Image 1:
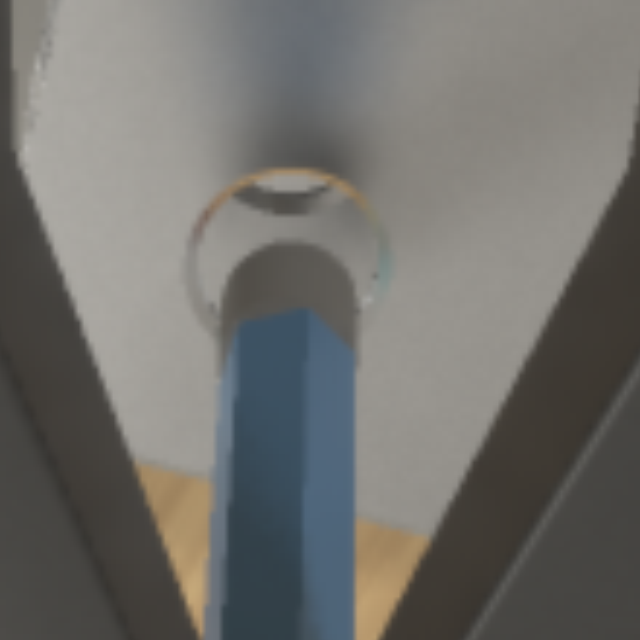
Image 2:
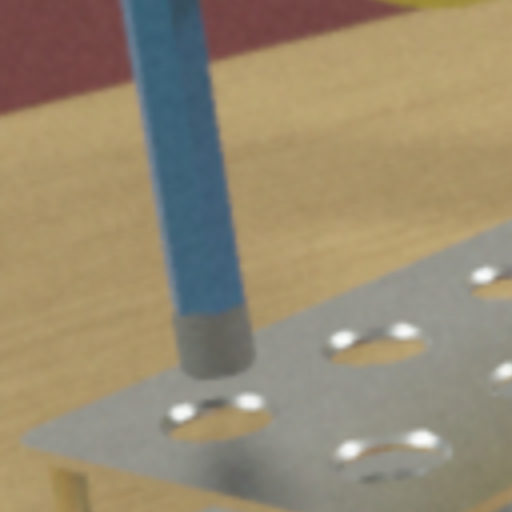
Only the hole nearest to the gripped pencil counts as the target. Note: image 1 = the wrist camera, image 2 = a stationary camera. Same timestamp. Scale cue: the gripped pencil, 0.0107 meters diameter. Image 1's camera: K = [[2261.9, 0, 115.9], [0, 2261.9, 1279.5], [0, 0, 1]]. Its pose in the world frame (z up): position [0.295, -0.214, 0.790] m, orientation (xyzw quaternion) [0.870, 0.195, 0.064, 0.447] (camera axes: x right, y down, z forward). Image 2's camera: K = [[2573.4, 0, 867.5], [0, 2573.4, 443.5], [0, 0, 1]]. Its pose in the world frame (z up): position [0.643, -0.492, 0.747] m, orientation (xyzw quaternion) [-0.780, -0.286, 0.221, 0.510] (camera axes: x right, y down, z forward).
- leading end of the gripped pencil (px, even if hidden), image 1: [289, 299]
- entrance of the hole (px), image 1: [287, 271]
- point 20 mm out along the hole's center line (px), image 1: [282, 412]
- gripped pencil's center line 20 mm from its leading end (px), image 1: [284, 446]
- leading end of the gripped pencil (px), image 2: [219, 368]
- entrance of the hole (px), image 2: [219, 418]
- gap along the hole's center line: 7.1 mm
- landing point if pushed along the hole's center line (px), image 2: [226, 414]
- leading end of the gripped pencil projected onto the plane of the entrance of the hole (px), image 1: [290, 251]

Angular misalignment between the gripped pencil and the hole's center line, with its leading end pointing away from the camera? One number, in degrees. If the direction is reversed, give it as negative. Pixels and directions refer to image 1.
0

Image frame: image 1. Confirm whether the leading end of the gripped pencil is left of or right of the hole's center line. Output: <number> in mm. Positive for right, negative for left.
0.2

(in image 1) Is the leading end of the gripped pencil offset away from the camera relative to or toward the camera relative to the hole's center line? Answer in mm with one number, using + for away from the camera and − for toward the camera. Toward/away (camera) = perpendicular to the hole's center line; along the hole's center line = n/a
-1.7

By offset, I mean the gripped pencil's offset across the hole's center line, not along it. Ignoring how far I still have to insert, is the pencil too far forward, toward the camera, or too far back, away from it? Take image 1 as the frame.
It's too far forward.
